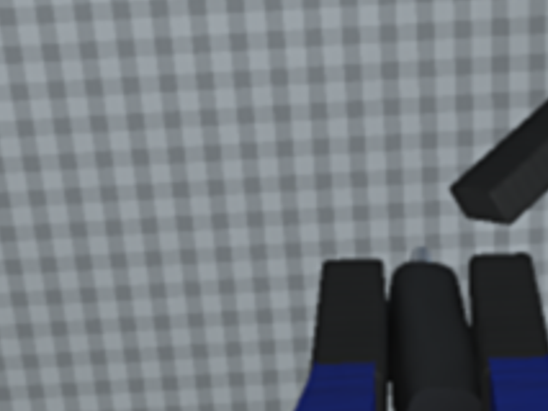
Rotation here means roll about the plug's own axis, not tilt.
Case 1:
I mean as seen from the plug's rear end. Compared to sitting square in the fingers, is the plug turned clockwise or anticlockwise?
clockwise

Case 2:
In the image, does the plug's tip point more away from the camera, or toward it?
away

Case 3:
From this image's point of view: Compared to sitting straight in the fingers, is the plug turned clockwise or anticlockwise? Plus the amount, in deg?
clockwise, 11°

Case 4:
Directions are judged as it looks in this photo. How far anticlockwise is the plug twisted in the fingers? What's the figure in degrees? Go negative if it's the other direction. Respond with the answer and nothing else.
-11
